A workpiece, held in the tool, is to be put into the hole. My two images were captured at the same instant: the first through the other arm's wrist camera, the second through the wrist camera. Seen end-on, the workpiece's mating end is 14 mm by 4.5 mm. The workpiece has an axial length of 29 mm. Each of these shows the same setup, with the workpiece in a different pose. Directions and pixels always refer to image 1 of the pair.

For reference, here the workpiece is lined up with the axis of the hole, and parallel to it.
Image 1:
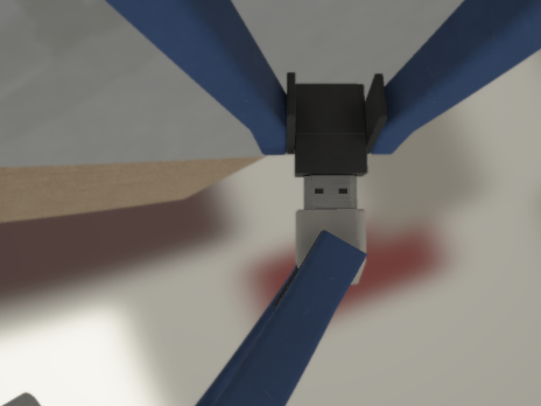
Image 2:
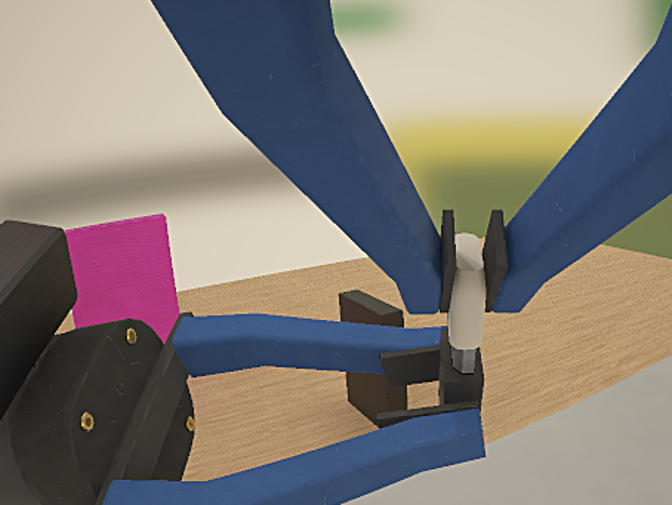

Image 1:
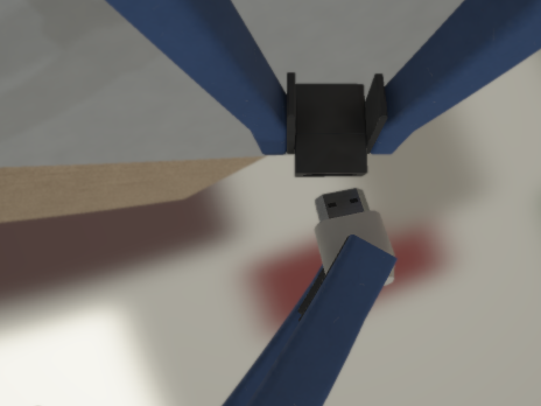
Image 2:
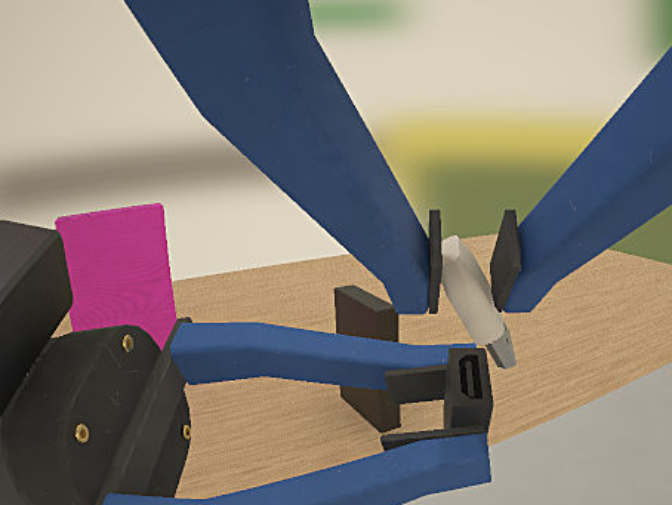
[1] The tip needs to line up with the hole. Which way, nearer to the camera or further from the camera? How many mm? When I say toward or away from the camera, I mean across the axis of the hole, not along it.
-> nearer, 8.2 mm
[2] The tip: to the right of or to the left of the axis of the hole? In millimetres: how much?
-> right, 2.3 mm
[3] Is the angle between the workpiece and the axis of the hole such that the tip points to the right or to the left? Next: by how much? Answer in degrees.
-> left, 13°
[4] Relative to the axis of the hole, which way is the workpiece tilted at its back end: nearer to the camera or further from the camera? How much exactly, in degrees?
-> nearer, 30°
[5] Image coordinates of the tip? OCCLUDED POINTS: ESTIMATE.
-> [338, 195]
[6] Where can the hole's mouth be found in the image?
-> [330, 175]
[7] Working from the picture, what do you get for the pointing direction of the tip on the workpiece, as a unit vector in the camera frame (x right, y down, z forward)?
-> [-0.18, -0.71, 0.68]
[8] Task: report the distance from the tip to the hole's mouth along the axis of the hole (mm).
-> 4.8 mm

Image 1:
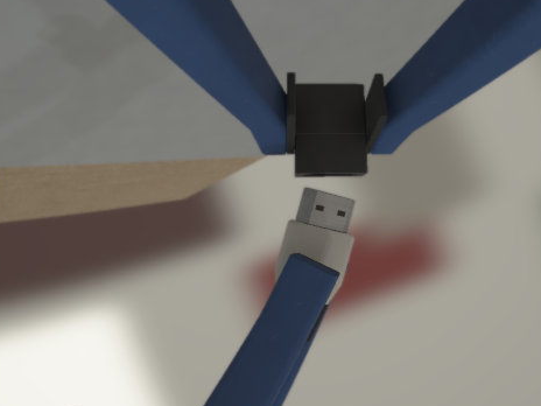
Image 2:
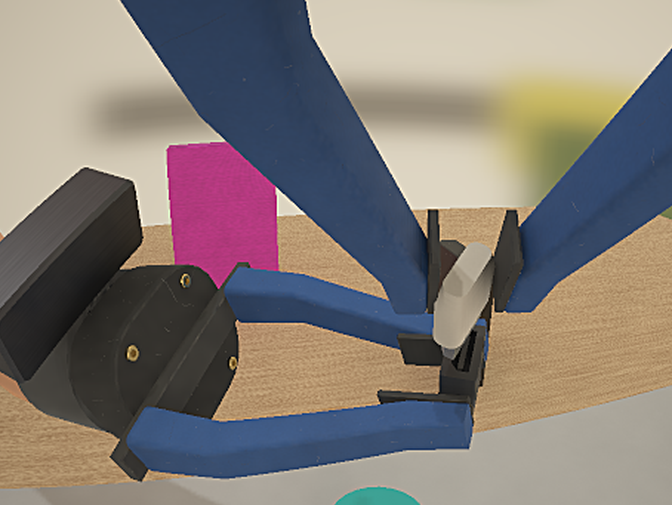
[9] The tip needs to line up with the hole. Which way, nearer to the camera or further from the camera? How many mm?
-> further, 1.6 mm
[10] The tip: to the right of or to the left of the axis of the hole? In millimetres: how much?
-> right, 0.3 mm
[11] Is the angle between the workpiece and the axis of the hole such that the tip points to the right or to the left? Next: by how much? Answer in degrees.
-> right, 16°
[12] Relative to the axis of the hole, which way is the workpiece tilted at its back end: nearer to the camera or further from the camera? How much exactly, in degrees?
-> further, 2°
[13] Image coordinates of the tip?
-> [331, 193]
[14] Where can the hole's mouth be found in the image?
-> [330, 175]
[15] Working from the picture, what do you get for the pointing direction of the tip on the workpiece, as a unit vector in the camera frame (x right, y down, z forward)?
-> [0.26, -0.95, 0.15]
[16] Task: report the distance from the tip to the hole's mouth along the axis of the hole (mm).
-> 5.1 mm
